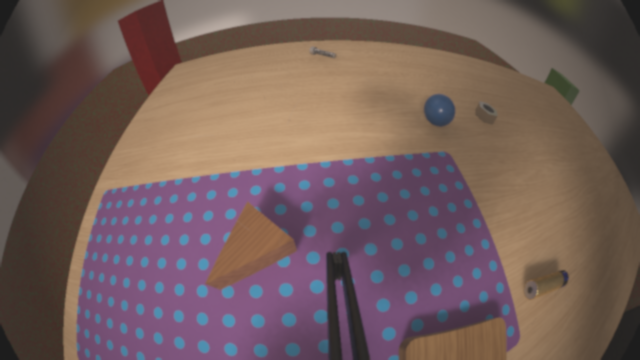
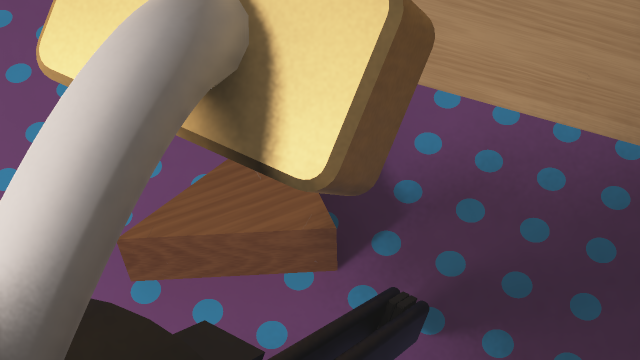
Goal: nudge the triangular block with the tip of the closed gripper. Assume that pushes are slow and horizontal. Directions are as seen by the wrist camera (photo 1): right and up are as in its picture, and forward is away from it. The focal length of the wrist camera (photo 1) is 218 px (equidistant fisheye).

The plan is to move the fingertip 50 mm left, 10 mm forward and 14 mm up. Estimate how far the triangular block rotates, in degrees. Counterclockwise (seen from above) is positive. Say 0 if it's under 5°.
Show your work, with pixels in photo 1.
The push goes from (336, 260) to (262, 234).
In photo 1, it goes mostly left.
The center of mass is at (252, 246).
The push's line passes above the center of mass.
Pushing left, above the center of mass, turns it counterclockwise.
Answer: 30
